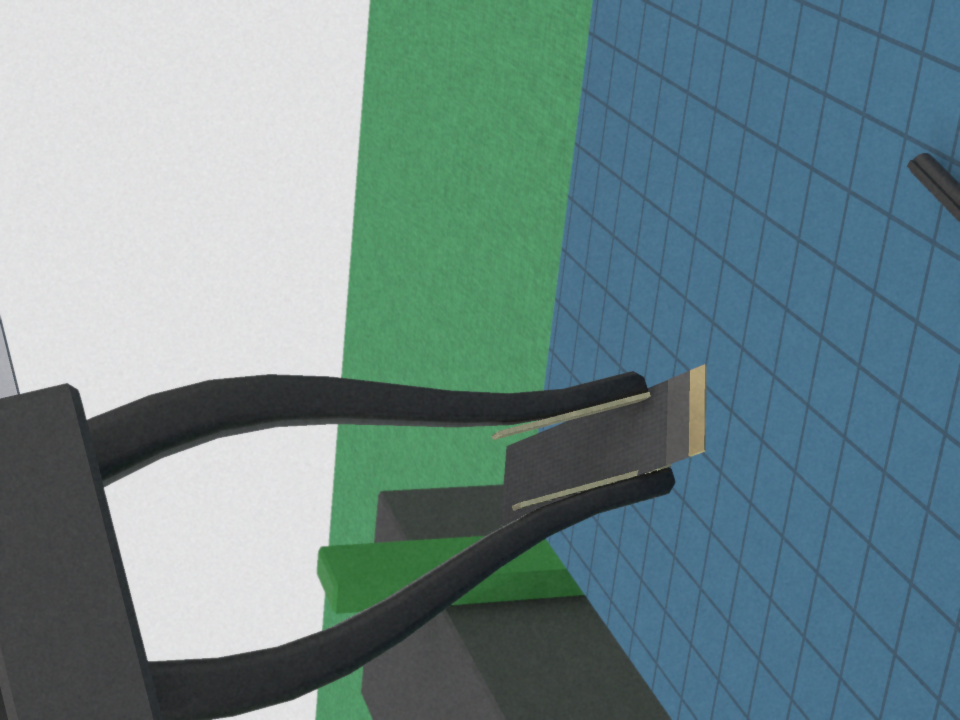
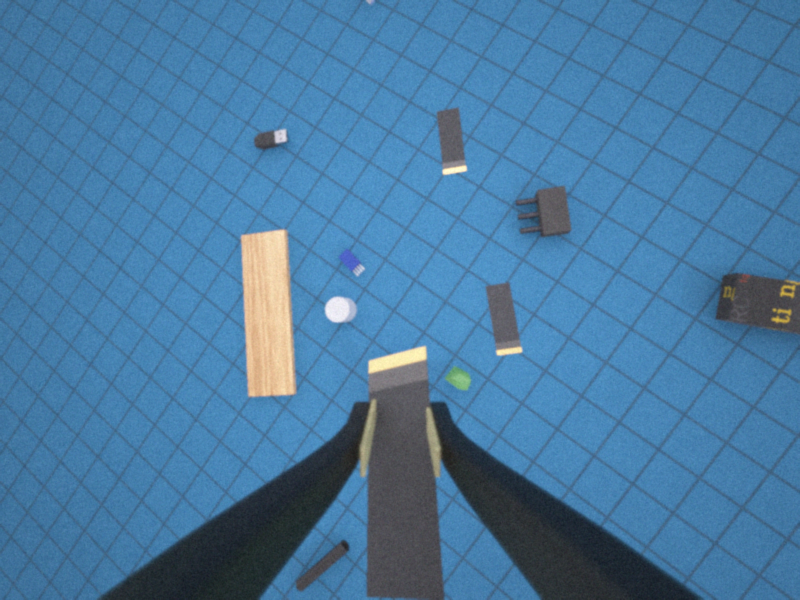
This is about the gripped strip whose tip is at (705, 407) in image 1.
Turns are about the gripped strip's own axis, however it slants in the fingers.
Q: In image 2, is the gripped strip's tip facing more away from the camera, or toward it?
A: Away

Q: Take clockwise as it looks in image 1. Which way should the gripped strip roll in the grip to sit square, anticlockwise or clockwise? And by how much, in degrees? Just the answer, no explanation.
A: 30.4 degrees anticlockwise

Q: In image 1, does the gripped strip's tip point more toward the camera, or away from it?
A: Toward
